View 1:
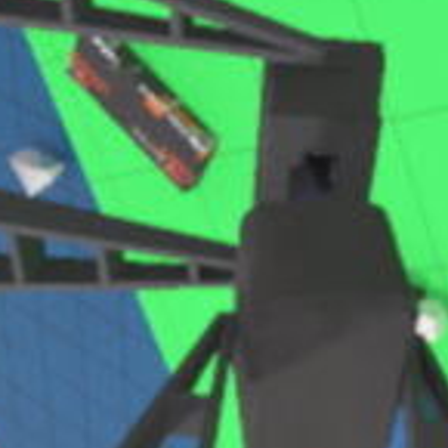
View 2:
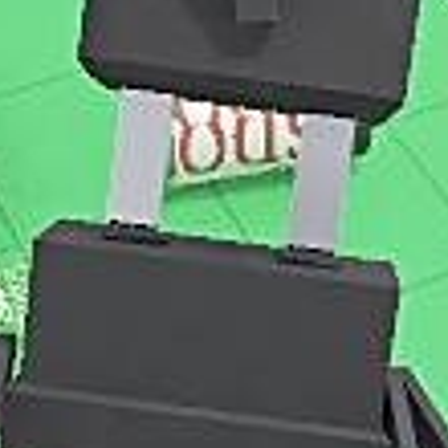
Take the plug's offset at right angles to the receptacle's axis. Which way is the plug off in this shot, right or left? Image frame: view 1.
It's off to the left.
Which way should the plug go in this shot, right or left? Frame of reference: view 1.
It should go right.
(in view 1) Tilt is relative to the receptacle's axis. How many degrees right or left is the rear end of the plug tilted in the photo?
7.7° right.
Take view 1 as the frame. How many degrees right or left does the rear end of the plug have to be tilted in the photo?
7.7° left.
